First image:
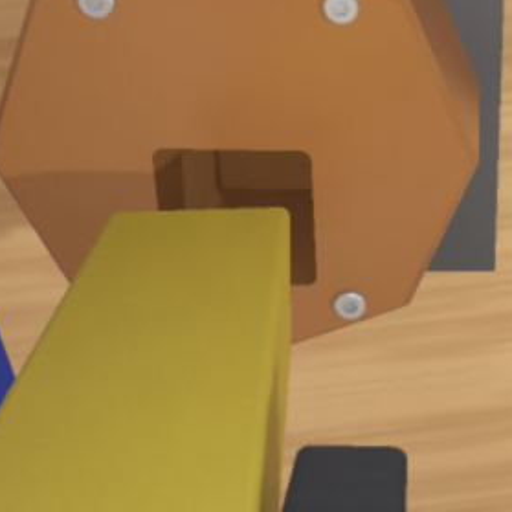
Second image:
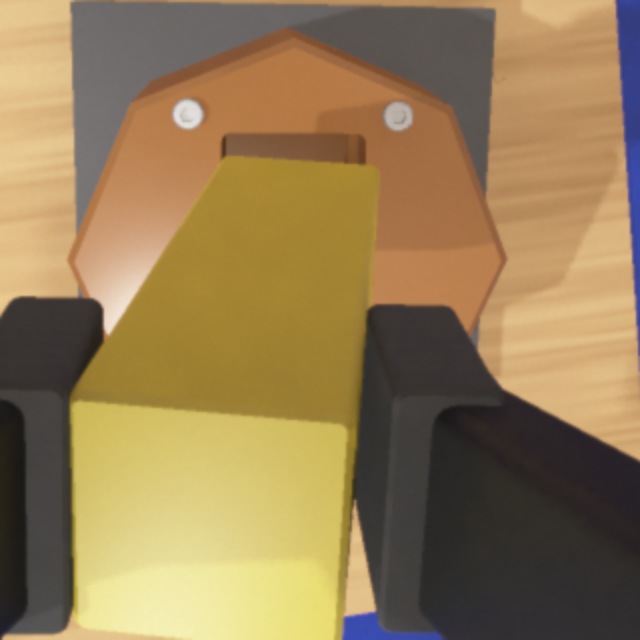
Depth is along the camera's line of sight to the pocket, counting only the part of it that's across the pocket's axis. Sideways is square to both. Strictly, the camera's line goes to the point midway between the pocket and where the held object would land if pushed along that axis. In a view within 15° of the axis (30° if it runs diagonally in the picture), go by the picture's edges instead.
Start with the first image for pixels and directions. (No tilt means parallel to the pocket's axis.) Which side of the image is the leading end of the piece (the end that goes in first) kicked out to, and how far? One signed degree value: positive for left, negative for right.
5.4°
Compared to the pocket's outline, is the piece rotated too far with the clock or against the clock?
with
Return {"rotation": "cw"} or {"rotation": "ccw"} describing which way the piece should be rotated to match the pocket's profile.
{"rotation": "ccw"}
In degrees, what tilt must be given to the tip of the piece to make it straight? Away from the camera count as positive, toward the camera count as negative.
-9.3°
